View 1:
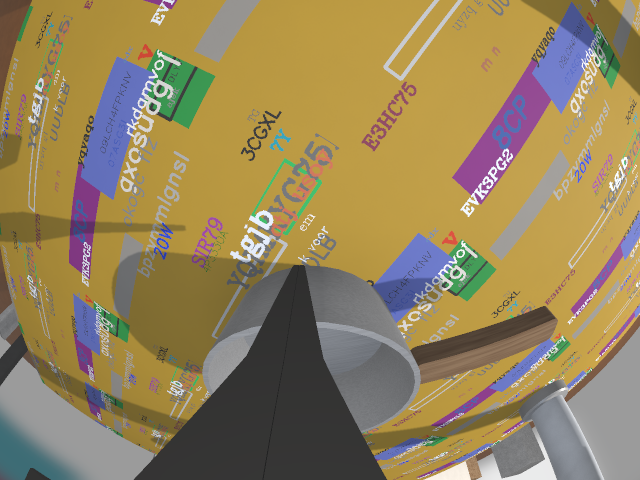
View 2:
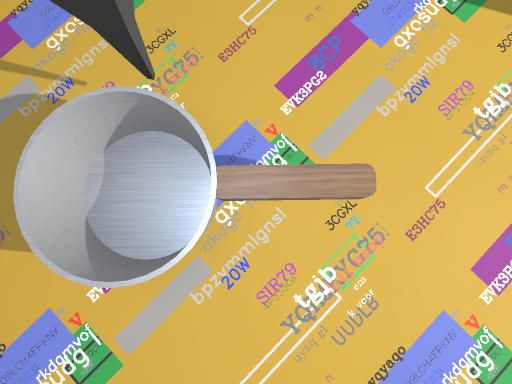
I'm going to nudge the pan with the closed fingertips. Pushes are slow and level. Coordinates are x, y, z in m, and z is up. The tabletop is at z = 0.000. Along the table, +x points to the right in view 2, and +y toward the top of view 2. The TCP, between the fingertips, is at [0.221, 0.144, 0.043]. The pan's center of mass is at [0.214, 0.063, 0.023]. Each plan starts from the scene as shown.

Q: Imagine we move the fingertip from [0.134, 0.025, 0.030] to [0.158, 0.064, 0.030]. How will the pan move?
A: It slides, and turns clockwise by about 15° (seen from above).

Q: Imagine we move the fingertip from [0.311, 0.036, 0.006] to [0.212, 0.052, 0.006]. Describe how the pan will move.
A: It slides, and turns clockwise by about 10° (seen from above).

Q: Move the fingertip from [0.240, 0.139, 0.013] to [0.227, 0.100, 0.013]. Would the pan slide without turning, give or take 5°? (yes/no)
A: yes

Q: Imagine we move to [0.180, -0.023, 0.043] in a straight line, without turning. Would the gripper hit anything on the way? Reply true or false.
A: true

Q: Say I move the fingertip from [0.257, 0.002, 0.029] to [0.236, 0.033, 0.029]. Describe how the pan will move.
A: It slides along with almost no turn.

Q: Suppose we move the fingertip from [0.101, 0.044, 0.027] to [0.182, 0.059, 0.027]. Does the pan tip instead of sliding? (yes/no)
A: no

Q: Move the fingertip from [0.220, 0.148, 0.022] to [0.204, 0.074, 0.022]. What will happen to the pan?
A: It slides, and turns counterclockwise by about 10° (seen from above).

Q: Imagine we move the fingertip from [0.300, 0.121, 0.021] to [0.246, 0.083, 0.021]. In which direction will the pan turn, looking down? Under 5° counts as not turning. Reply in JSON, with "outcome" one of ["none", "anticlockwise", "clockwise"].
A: {"outcome": "none"}

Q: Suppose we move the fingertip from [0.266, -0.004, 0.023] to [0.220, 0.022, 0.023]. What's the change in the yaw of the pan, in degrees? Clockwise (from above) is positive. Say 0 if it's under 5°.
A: 18

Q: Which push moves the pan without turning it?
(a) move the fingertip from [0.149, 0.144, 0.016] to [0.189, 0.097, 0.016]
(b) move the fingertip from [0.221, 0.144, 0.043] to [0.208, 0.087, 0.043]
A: (a)
